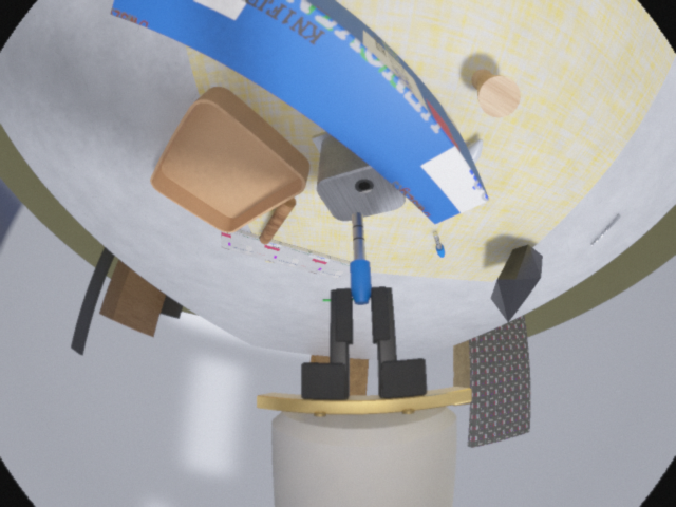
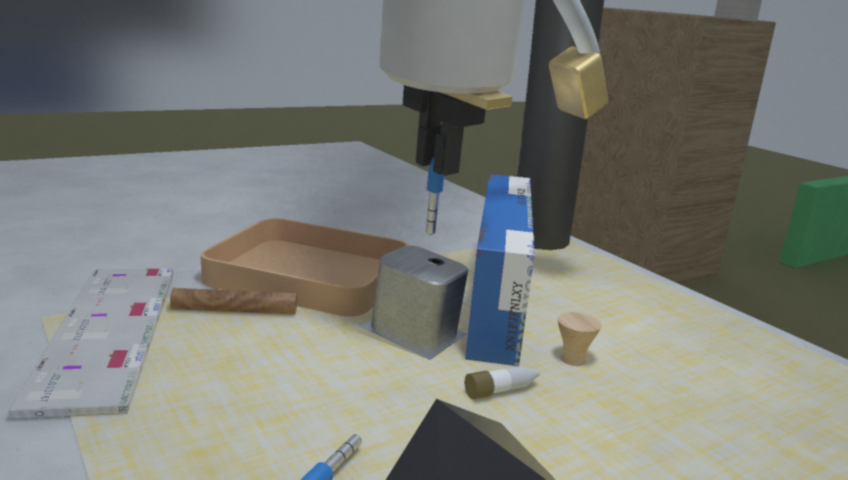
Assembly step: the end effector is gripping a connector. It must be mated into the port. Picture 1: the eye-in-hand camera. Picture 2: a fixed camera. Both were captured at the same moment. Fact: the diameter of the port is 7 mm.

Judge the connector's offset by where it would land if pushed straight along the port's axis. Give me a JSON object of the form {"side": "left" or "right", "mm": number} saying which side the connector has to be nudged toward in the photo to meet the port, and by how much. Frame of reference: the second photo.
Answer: {"side": "right", "mm": 6.5}
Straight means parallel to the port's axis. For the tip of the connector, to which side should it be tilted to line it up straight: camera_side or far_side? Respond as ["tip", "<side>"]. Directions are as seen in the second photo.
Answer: ["tip", "camera_side"]
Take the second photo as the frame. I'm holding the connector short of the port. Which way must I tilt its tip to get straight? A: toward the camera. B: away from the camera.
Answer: A
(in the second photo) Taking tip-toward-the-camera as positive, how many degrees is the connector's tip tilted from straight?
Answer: -4 degrees
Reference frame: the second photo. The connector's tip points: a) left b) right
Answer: b
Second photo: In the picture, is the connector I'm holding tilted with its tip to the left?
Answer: No
